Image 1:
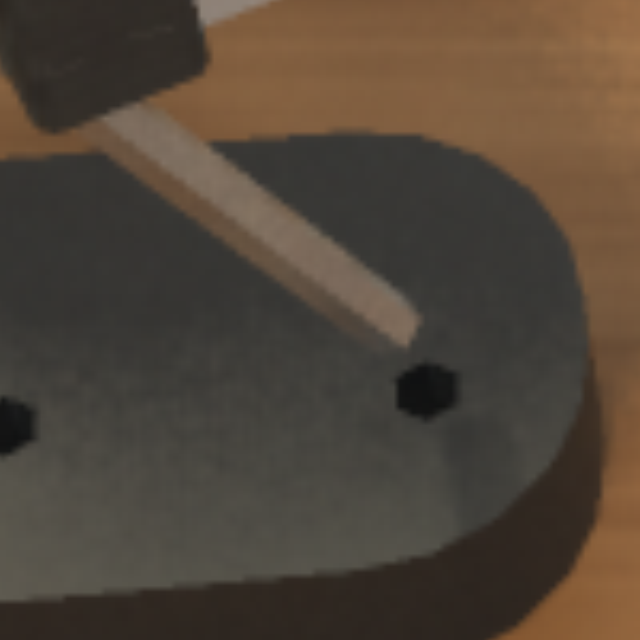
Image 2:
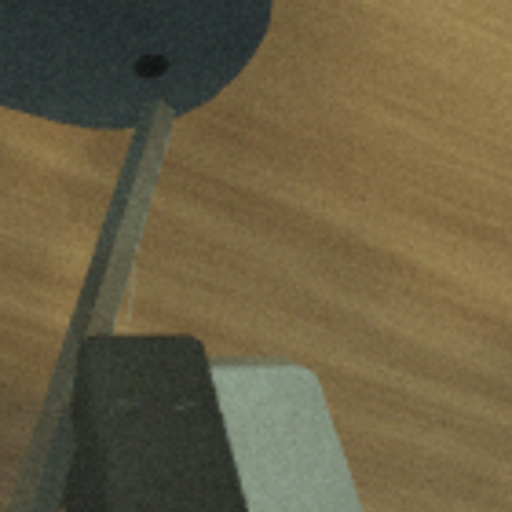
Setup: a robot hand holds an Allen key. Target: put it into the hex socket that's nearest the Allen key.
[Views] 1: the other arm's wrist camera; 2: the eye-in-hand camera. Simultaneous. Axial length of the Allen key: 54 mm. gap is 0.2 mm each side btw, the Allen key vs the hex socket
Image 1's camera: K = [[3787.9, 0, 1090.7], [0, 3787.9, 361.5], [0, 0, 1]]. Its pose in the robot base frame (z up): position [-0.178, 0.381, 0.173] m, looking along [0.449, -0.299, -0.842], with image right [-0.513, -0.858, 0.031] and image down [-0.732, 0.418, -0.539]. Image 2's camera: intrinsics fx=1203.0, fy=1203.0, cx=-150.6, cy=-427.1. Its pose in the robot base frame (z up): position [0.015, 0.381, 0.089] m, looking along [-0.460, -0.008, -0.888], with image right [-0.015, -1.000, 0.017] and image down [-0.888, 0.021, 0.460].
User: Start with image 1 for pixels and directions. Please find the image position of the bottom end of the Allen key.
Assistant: (396, 330)

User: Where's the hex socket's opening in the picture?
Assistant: (426, 390)

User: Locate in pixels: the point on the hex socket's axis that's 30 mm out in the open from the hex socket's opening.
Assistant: (346, 23)

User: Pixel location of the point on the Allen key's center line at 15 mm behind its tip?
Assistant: (203, 184)

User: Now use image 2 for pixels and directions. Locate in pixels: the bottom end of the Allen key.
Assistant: (158, 112)

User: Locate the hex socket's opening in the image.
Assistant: (151, 66)

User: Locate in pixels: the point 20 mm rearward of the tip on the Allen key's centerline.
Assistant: (105, 283)

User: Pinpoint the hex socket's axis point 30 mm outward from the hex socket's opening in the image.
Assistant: (253, 417)

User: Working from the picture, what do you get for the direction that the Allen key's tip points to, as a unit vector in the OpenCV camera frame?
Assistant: [0.42, -0.24, 0.88]

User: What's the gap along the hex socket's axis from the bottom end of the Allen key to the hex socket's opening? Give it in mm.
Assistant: 5.4 mm

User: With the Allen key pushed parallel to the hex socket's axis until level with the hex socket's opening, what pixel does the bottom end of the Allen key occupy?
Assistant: (144, 62)

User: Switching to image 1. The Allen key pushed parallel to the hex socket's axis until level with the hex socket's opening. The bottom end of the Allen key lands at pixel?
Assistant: (409, 388)

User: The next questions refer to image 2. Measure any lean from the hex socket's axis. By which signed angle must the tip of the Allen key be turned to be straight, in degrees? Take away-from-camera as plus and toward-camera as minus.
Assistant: -20°

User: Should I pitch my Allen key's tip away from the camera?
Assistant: No.

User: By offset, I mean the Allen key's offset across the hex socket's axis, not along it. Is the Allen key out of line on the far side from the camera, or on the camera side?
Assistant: On the camera side, 0.7 mm.

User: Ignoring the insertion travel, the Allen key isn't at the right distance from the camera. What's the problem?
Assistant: It's too close to the camera.

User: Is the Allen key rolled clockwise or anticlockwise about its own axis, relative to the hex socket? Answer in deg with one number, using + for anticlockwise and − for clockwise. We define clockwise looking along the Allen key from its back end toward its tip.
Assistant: 23

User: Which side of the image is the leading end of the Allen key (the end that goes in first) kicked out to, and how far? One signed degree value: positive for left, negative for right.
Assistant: -21°

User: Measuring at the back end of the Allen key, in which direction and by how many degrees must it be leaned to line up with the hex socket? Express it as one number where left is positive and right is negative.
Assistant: -21°
